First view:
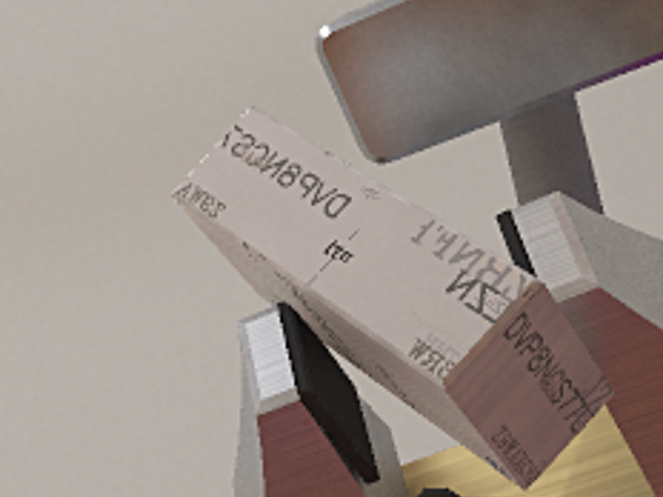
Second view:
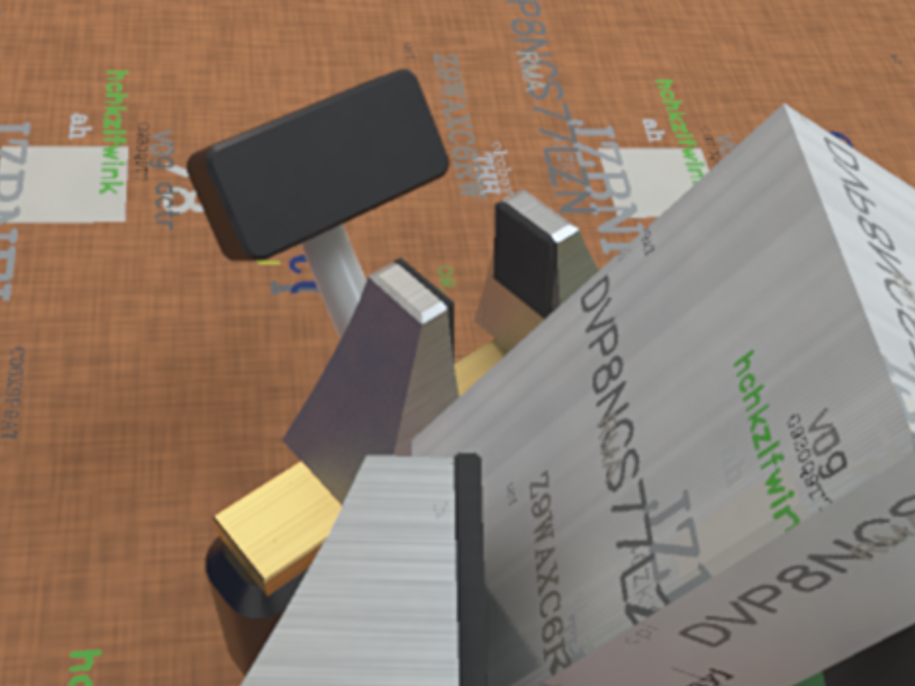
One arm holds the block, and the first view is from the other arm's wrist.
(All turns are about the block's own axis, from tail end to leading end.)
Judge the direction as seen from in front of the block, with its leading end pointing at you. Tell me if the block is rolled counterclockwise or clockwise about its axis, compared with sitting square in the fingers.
counterclockwise

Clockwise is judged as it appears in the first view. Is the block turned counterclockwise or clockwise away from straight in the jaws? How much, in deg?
counterclockwise, 31°
